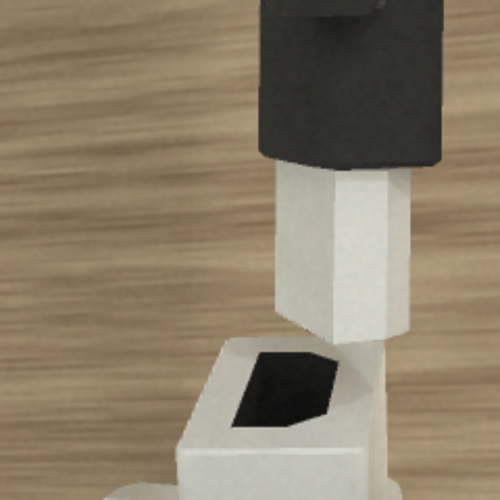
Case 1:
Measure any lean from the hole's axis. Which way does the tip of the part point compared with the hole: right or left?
Left
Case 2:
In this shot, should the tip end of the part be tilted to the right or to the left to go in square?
It should be tilted to the right.
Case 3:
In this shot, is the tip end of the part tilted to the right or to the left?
It's tilted to the left.
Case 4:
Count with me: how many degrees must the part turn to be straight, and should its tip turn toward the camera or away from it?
11 degrees, away from the camera.
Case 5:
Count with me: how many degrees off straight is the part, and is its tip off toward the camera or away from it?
11 degrees, toward the camera.
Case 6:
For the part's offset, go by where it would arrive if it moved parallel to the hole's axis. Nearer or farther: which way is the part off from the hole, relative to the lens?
Nearer
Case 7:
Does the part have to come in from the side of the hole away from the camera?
No
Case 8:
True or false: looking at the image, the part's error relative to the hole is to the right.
True
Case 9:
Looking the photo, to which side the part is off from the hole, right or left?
Right
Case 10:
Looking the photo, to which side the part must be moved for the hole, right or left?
Left
